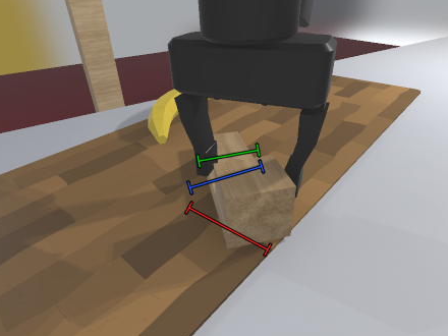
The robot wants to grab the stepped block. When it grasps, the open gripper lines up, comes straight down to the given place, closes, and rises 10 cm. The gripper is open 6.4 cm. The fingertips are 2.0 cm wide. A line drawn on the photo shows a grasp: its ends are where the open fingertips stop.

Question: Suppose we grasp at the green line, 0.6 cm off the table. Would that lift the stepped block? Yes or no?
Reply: Yes
